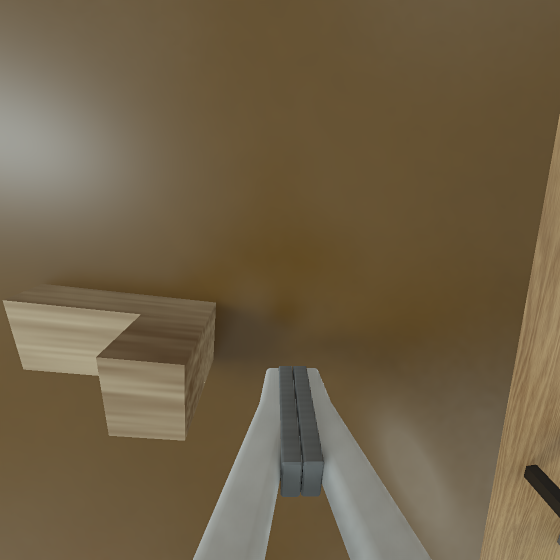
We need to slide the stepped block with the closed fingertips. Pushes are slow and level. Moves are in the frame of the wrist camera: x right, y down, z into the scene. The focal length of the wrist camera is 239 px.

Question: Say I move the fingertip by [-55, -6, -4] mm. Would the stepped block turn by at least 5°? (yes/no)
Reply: no
